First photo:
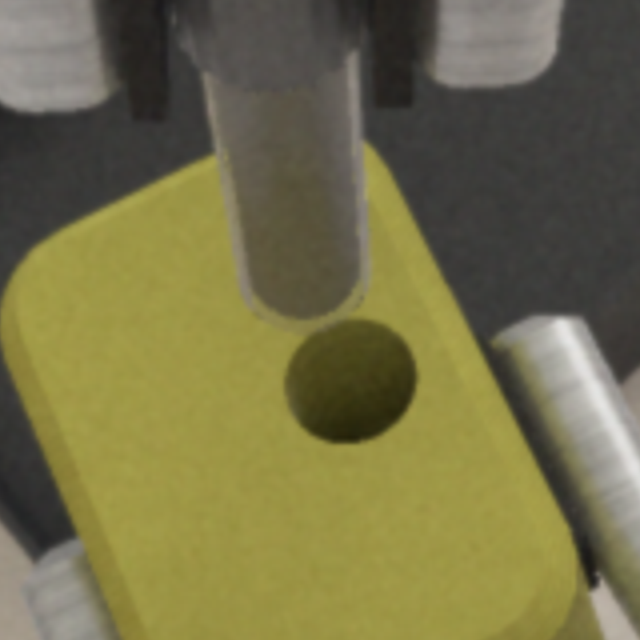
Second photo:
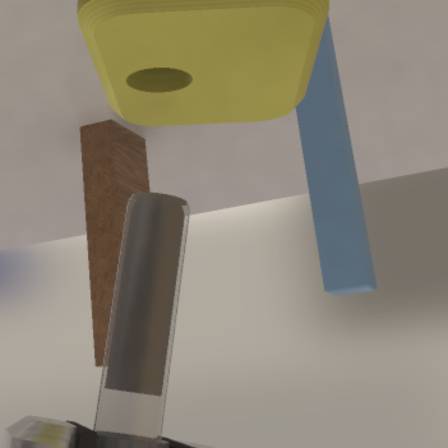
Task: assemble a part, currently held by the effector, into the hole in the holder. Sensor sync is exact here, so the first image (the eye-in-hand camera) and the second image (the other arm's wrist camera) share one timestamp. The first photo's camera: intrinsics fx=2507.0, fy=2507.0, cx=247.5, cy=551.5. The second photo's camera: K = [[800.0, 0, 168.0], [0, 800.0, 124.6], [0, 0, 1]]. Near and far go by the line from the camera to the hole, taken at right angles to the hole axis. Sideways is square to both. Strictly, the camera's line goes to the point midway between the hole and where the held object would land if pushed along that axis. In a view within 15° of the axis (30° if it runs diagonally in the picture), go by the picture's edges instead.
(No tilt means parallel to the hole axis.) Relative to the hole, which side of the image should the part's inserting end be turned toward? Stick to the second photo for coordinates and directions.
Left
